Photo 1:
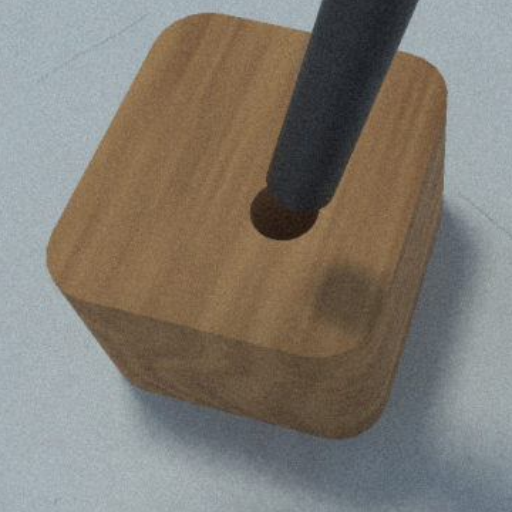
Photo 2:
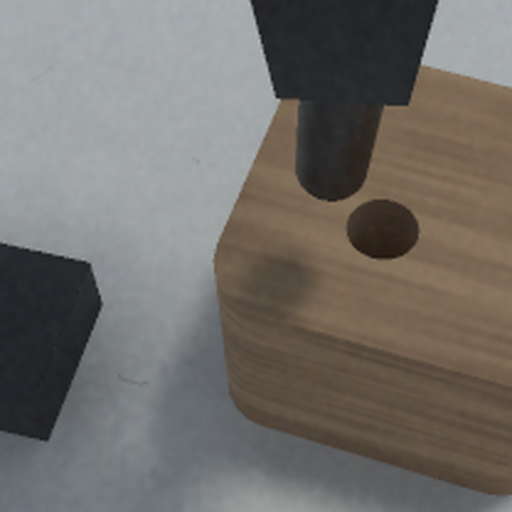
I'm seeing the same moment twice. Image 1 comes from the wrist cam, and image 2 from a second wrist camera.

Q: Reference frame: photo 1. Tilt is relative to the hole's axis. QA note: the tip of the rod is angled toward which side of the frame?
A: Left

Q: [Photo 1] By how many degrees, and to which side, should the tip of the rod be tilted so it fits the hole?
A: 17° to the right

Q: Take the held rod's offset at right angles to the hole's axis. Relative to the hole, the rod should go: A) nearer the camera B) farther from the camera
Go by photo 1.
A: B

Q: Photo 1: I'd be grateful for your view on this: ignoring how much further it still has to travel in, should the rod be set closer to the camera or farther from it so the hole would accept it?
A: farther

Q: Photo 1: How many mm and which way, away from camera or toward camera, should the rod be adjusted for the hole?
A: 8 mm away from the camera.

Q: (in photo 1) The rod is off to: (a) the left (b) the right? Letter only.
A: b
